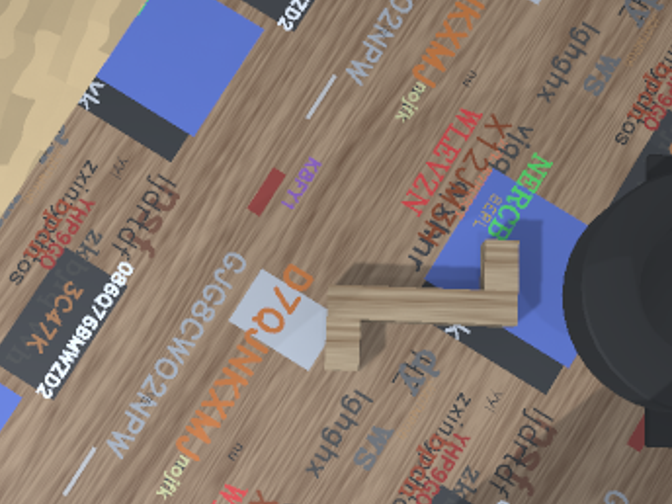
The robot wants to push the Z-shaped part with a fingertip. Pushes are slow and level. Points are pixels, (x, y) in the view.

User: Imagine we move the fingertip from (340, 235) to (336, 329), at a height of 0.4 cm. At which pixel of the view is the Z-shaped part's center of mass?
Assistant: (421, 306)

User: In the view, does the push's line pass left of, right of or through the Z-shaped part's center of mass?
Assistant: Left of it

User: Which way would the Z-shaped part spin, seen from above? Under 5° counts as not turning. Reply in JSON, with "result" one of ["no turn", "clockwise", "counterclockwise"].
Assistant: {"result": "counterclockwise"}
